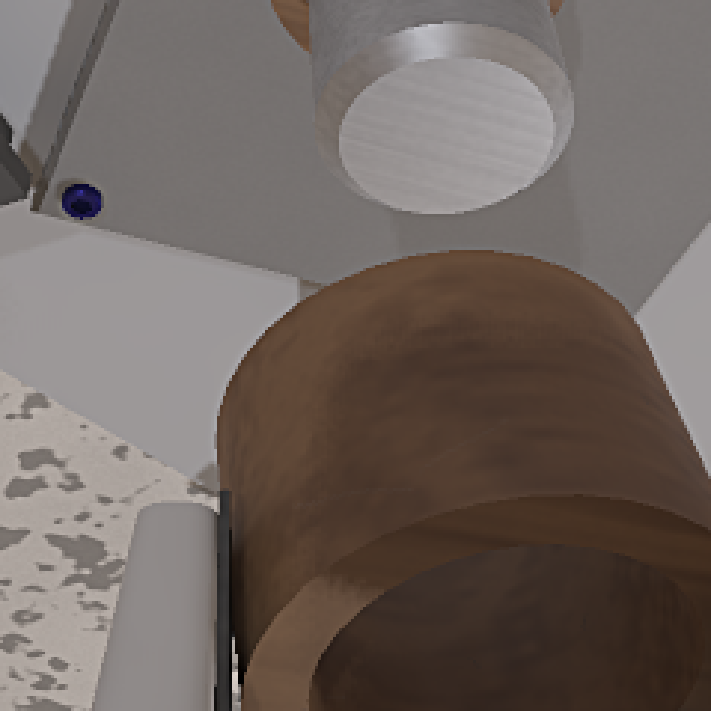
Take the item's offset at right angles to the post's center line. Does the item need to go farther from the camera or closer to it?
Farther from the camera, by 0.6 mm.
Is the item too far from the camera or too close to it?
Too close to the camera, by 0.6 mm.
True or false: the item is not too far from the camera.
True
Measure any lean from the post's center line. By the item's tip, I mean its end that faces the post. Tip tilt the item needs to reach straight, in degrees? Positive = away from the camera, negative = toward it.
-7°
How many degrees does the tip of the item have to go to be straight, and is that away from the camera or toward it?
7°, toward the camera
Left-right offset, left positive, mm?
3.4 mm
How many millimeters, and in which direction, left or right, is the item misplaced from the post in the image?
3.4 mm, left
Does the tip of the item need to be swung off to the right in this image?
Yes.
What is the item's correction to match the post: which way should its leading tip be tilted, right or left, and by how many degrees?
Right, 7 degrees
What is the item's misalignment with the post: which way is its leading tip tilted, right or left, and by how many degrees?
Left, 7 degrees
